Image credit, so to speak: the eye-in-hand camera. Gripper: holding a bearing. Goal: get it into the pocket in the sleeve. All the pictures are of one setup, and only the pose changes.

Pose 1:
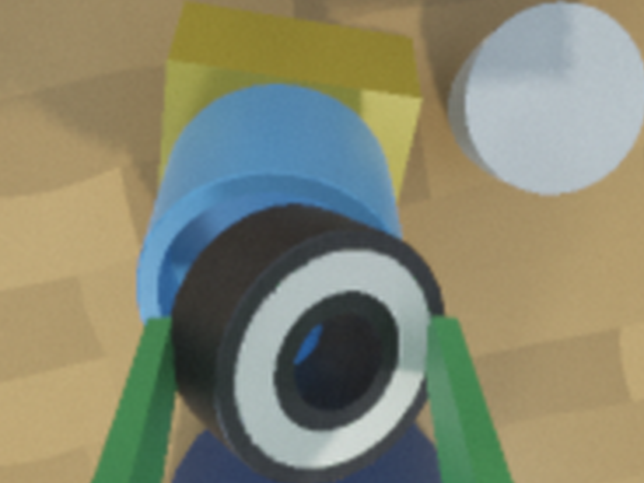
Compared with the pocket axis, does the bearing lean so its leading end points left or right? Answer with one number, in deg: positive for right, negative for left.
-30
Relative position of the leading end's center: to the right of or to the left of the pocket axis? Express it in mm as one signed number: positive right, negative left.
1.5
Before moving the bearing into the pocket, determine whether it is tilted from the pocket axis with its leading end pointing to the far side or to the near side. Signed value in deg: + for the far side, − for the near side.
14
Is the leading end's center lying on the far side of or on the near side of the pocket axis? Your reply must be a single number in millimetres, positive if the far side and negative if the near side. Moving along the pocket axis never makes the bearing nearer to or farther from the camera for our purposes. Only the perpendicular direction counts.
-3.2
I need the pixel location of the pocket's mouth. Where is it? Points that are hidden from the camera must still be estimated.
(273, 298)
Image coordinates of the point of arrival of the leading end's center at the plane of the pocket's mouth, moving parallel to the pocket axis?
(284, 281)

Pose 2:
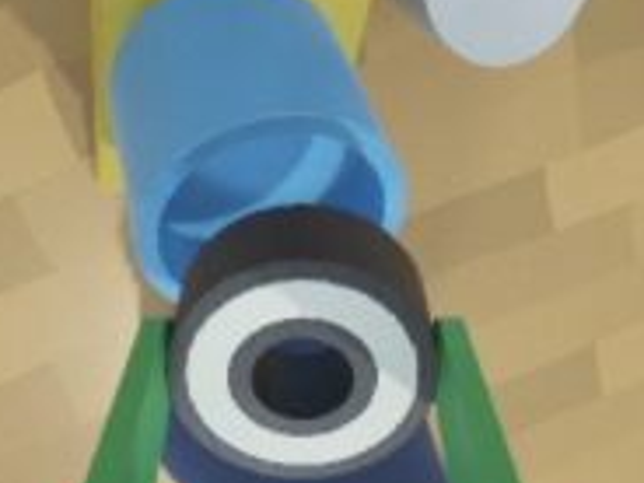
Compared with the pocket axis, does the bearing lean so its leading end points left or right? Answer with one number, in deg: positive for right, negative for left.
10
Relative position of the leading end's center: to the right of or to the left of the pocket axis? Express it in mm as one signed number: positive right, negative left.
0.0
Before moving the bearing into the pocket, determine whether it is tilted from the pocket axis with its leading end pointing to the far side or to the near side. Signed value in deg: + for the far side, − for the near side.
19
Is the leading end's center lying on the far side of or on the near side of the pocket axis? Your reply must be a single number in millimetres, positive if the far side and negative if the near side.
0.0
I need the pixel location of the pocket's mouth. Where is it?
(274, 229)
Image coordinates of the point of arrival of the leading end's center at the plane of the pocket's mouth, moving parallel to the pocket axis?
(273, 229)

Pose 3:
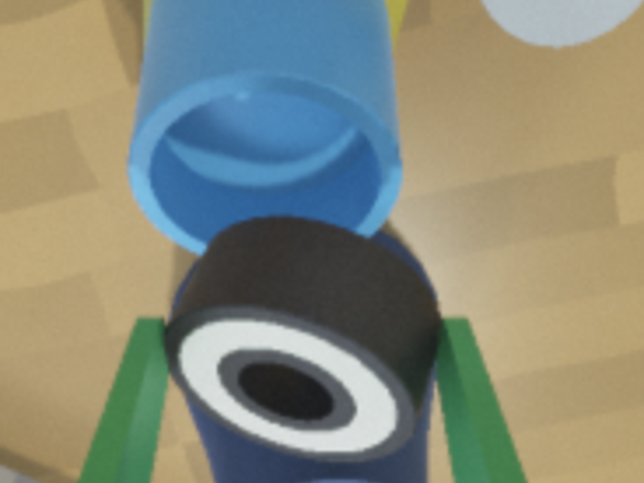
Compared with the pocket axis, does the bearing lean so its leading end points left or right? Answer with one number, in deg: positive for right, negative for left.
17
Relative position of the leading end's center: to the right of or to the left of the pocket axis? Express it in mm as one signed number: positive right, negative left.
7.7
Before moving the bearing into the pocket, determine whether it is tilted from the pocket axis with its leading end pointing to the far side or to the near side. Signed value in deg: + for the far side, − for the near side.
0
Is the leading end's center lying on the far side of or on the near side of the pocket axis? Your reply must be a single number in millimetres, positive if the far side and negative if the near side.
-0.7
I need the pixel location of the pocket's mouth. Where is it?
(265, 184)
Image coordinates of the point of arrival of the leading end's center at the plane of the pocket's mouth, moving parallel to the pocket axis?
(316, 181)

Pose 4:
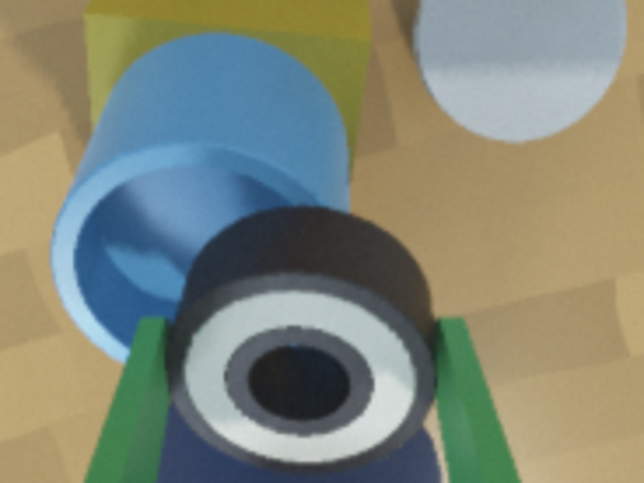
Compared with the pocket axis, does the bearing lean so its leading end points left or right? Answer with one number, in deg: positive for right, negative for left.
3
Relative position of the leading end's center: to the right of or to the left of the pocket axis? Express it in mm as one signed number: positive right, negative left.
14.8
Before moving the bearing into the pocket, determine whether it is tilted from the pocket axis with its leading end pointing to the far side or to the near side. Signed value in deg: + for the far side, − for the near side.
0
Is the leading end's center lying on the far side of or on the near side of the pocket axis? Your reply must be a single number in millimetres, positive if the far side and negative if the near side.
1.9
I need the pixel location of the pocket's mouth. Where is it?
(202, 279)
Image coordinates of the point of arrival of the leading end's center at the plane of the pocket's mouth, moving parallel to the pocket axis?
(307, 301)

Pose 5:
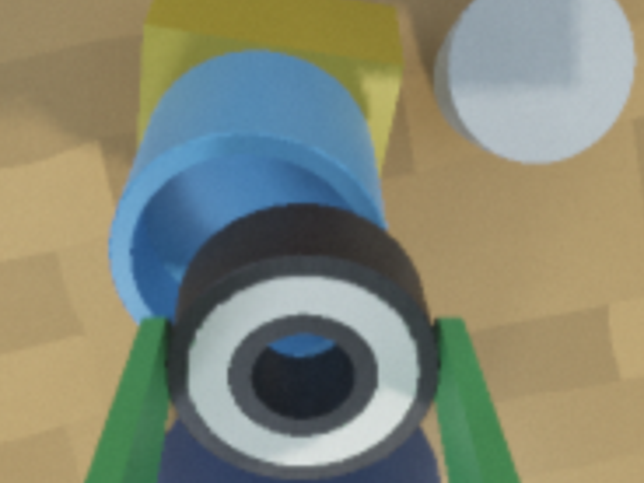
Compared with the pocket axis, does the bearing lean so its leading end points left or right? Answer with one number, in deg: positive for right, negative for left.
-1
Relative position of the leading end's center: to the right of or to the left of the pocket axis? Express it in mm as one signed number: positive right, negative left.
7.6
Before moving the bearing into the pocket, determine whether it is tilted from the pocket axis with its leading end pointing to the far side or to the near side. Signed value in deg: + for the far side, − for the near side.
2
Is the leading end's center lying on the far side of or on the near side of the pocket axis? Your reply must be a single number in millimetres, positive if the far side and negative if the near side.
1.2
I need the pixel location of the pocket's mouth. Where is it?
(249, 266)
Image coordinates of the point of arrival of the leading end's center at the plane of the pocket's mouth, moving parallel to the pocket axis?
(301, 275)

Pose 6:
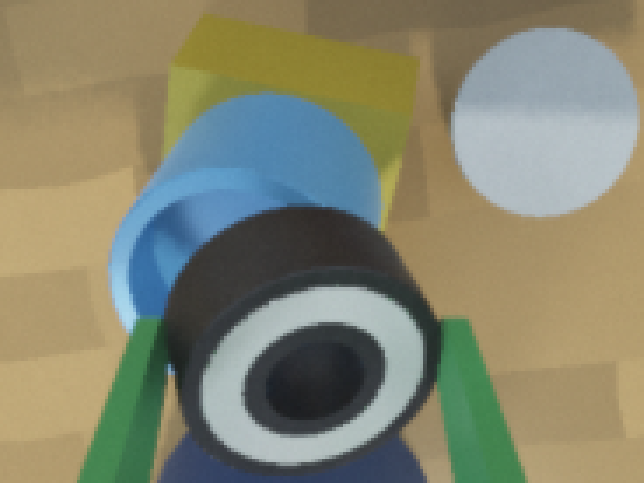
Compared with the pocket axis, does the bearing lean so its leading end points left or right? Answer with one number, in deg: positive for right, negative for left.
-23
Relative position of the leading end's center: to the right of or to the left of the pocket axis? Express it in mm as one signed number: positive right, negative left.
8.1
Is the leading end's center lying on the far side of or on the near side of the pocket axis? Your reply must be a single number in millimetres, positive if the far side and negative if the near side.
-8.8
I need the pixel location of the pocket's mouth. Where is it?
(237, 293)
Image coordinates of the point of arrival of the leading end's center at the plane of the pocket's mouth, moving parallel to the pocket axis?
(302, 263)

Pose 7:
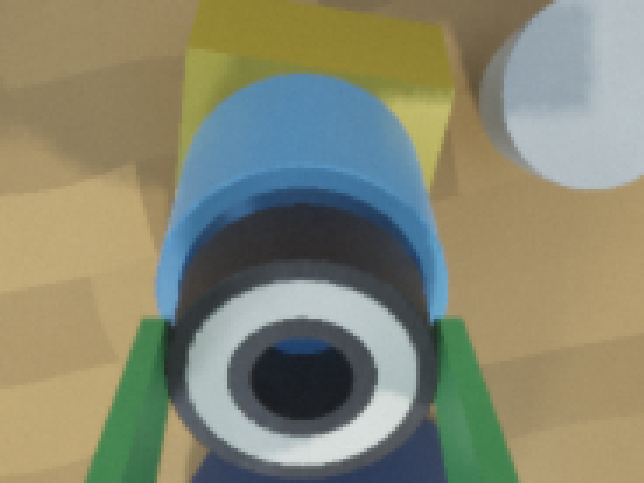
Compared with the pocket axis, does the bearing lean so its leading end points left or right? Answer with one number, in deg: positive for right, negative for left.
0
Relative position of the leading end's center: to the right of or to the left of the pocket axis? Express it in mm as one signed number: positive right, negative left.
0.0
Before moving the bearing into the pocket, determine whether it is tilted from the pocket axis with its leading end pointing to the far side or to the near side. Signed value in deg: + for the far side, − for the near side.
0
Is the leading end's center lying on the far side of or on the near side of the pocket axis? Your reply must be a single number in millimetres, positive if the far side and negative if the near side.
0.0
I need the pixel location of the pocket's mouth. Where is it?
(302, 300)
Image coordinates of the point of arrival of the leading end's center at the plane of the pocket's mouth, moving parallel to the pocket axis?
(302, 300)

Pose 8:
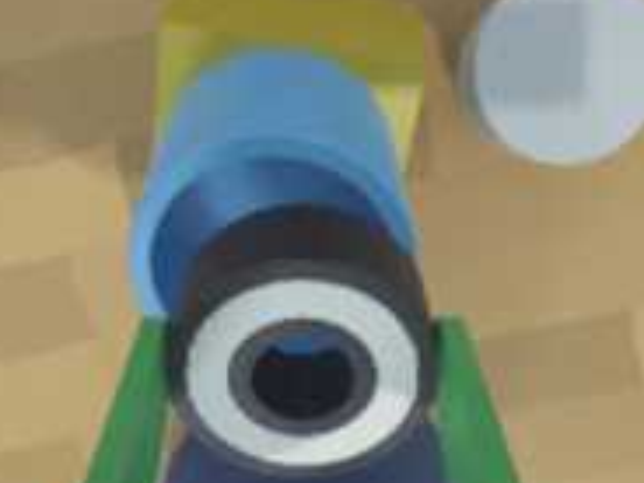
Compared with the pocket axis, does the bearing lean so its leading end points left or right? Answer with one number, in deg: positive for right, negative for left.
0
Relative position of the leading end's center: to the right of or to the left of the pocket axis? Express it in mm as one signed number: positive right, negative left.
4.3
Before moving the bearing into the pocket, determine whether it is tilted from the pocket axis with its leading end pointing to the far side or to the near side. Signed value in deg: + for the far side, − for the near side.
0
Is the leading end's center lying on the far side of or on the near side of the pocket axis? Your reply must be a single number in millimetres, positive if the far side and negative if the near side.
2.8
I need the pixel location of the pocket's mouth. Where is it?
(272, 271)
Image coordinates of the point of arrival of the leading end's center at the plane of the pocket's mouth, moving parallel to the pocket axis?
(302, 288)
